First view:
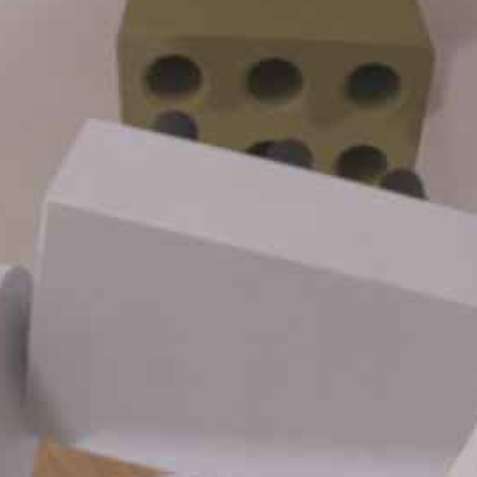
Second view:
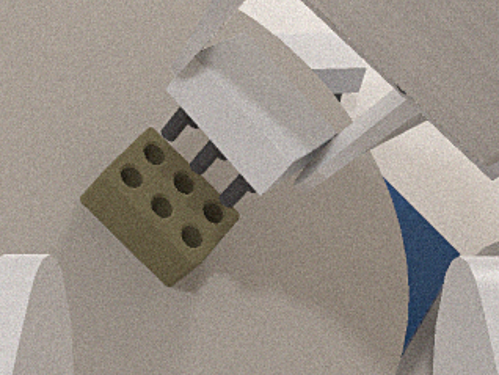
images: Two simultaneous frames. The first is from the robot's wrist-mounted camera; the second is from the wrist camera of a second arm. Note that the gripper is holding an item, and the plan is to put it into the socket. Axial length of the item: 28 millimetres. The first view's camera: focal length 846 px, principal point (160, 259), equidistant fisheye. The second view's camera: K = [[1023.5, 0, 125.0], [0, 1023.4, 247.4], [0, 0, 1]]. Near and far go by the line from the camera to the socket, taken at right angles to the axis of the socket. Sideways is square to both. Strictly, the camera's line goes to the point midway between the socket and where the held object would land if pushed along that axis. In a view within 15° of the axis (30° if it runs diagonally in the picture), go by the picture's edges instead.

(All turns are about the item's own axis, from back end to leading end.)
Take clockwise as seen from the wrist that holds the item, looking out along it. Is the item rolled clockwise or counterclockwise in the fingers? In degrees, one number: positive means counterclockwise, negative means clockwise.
-14
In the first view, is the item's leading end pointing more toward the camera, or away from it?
away
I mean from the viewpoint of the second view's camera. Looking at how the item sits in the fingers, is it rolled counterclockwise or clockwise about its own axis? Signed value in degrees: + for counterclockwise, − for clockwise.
-14
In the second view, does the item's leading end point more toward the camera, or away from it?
away
